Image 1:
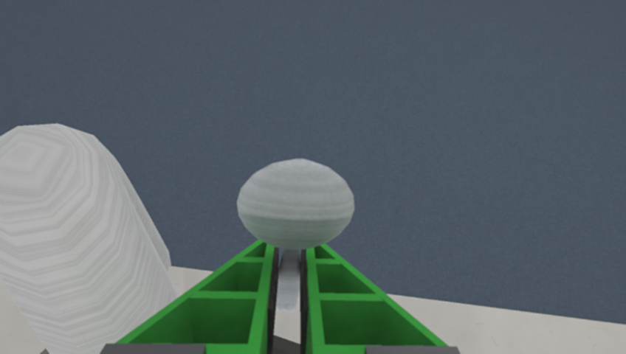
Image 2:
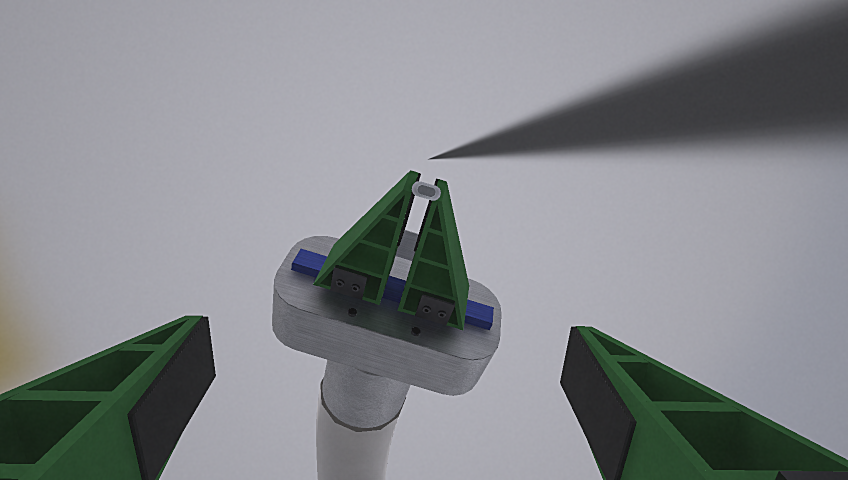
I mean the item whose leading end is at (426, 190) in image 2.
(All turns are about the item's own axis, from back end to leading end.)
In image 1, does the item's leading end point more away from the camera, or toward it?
away
